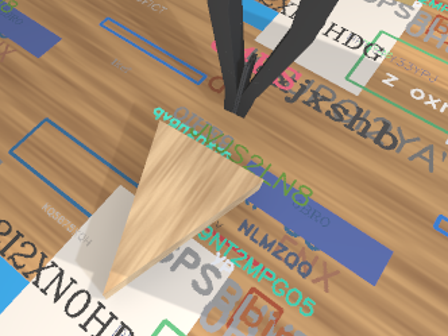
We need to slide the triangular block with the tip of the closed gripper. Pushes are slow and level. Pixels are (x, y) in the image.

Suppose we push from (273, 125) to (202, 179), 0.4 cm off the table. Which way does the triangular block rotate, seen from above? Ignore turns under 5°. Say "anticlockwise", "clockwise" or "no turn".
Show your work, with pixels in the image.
In the image, it goes mostly left.
The center of mass is at (177, 197).
The push's line passes through the center of mass.
Pushing left, through the center of mass, slides it with almost no turn.
Answer: no turn
